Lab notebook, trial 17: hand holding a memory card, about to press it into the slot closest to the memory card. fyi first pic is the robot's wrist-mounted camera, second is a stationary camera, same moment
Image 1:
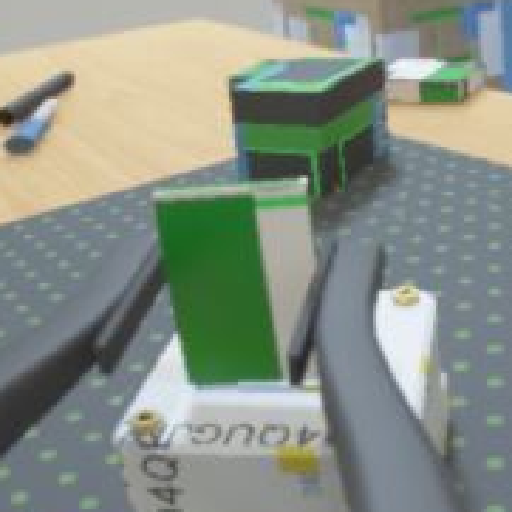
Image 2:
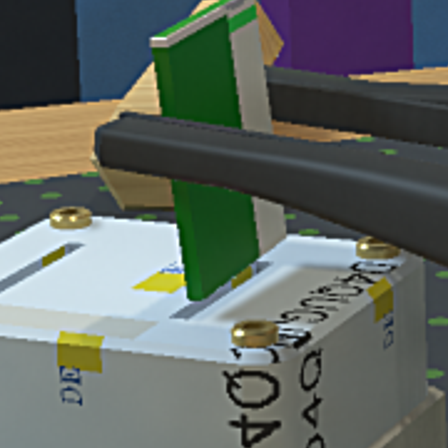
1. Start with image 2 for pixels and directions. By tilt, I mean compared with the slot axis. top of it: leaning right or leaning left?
left

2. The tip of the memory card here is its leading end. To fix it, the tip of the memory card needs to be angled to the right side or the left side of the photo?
It needs to be angled to the left side.

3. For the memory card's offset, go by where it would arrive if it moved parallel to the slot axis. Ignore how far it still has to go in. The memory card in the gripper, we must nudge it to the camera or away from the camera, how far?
Away from the camera, 1.1 mm.

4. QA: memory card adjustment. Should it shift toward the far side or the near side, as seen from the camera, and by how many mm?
Far side, 1.1 mm

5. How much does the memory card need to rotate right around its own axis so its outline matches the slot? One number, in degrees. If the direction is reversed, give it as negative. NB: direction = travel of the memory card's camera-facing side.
0

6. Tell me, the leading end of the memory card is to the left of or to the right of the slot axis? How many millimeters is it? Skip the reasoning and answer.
Right, 2.0 mm

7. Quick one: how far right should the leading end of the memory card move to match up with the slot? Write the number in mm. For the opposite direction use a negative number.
-2.0
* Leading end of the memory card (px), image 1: (260, 380)
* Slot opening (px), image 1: (267, 388)
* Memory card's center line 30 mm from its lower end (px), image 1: (230, 198)
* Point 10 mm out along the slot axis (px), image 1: (258, 334)
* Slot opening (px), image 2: (223, 289)
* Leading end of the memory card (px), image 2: (238, 269)
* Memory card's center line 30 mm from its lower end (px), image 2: (205, 28)
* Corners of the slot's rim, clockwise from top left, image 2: (168, 317), (256, 260), (275, 262), (188, 319)
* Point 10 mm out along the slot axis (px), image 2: (219, 209)
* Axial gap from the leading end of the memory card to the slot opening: 2.8 mm
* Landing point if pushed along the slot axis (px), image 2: (239, 291)
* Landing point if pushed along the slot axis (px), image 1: (263, 395)
